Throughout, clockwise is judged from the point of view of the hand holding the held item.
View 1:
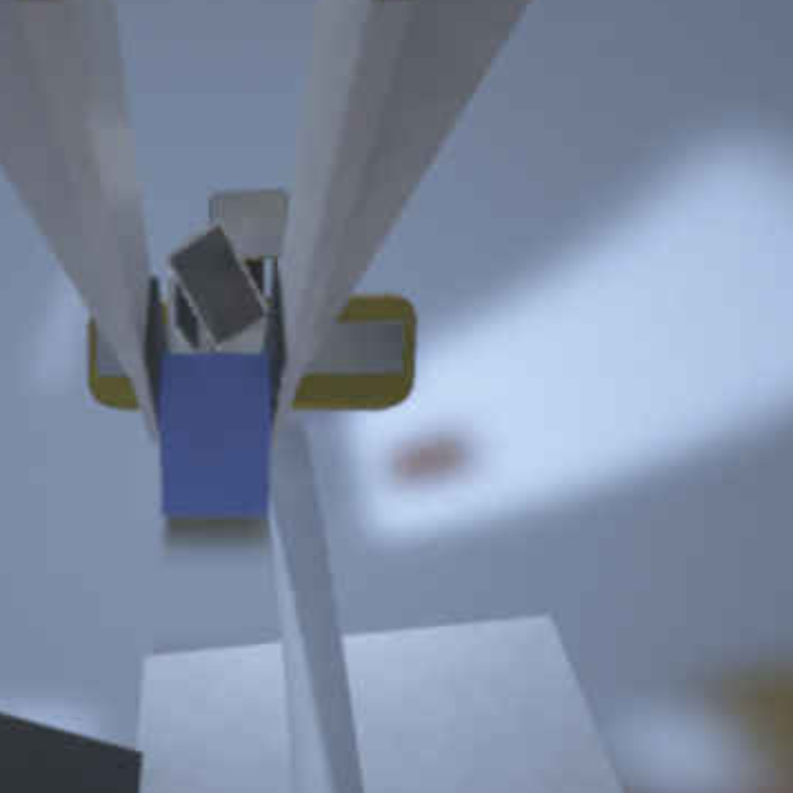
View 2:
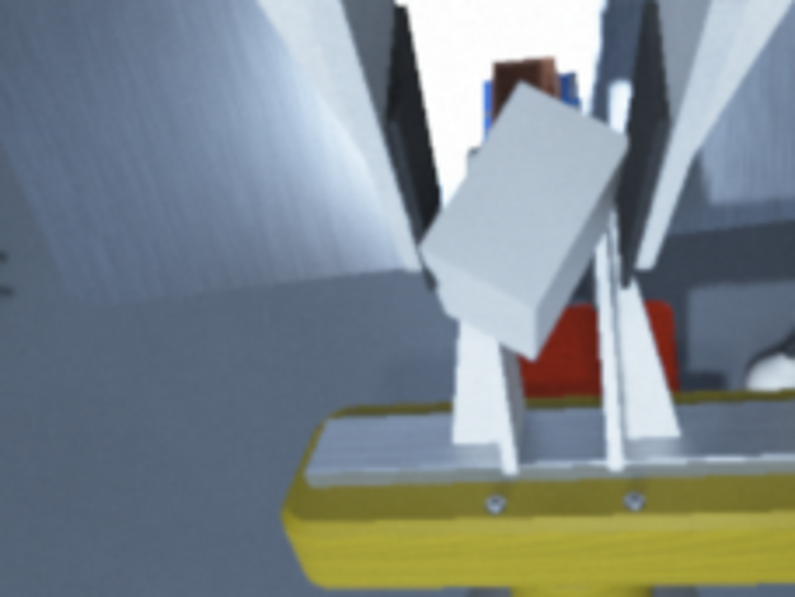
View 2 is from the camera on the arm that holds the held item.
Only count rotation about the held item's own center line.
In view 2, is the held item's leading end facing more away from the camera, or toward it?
Away

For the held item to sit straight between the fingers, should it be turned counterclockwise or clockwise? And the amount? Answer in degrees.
Counterclockwise, 29°
